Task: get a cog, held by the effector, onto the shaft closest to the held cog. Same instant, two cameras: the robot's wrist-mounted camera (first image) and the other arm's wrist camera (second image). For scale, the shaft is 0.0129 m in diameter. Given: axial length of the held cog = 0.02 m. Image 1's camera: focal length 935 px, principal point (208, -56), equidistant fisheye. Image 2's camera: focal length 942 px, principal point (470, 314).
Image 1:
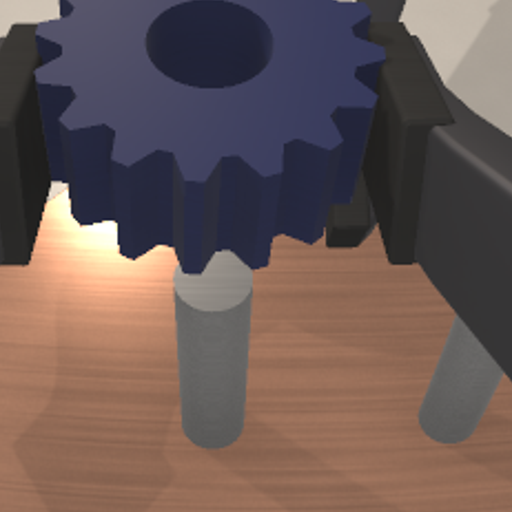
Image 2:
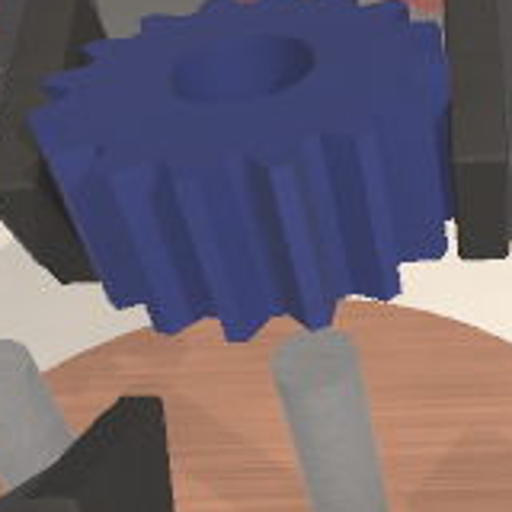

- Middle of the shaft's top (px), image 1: (213, 278)
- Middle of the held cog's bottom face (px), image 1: (205, 141)
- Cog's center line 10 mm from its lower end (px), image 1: (207, 94)
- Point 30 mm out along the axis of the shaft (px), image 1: (213, 157)
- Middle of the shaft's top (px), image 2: (314, 358)
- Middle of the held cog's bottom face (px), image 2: (281, 218)
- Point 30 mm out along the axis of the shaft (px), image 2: (275, 192)
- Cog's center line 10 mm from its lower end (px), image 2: (262, 147)
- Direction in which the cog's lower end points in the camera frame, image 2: [0.08, 0.76, 0.65]
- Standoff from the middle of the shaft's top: 29 mm
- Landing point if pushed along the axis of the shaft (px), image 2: (319, 378)
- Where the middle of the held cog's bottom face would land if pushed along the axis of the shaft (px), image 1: (206, 258)

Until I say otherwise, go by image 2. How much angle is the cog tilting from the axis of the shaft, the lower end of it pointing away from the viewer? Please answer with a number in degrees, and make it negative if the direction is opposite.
-3

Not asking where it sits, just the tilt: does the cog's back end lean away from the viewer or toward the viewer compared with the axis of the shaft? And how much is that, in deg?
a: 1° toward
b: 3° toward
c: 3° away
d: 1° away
c

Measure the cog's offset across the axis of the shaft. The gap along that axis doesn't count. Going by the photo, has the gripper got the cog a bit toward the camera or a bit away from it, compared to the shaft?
A bit toward the camera, 4 mm.

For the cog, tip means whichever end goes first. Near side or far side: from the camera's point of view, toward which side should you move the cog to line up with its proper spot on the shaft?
Far side

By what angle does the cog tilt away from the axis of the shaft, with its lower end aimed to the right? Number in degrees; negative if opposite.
1

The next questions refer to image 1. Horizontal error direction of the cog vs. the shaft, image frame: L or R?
L
